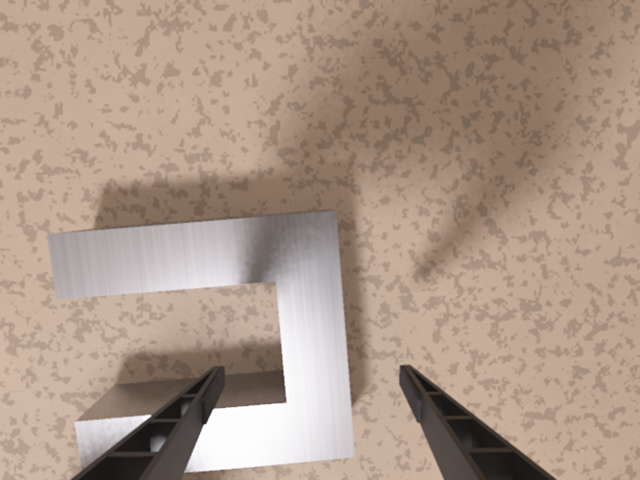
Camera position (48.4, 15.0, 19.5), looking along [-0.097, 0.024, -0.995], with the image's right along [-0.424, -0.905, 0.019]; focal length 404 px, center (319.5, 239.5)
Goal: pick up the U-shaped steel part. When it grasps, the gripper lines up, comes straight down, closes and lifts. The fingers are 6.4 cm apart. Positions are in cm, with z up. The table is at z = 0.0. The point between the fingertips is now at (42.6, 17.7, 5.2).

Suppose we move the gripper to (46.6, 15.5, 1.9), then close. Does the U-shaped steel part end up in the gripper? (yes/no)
no
